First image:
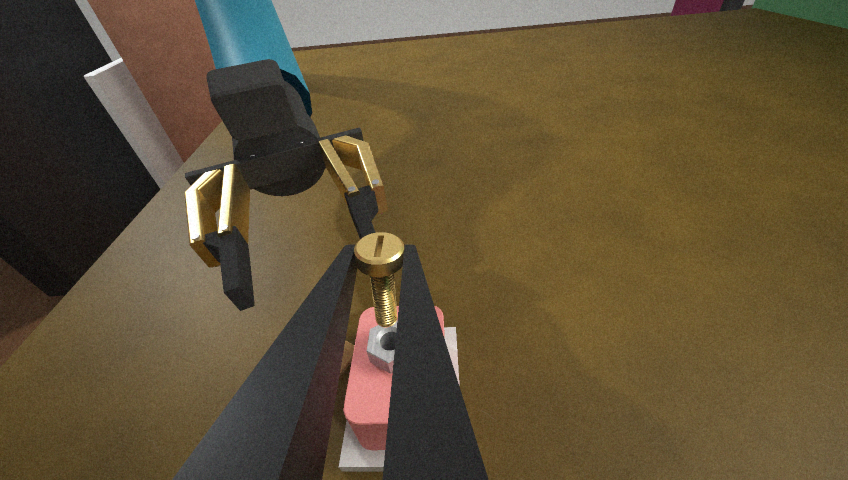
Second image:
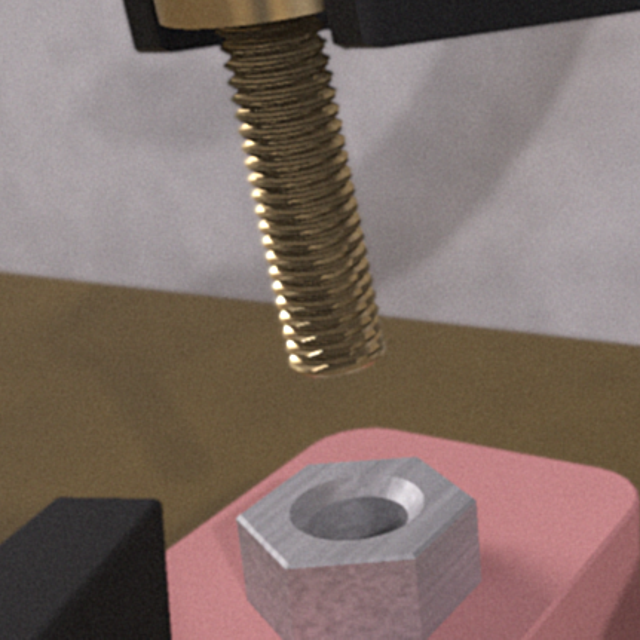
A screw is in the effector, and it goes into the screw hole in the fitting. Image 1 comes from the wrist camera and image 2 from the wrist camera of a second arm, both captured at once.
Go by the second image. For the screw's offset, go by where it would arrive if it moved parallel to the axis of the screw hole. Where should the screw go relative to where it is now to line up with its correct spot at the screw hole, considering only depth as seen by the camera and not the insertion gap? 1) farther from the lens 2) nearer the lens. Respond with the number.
2
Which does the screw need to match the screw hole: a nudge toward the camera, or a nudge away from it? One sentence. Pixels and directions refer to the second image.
It needs a nudge toward the camera.
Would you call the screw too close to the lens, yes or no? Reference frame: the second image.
No
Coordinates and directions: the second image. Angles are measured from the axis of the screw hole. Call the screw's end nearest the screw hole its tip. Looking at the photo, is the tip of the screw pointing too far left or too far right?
It's pointing too far right.
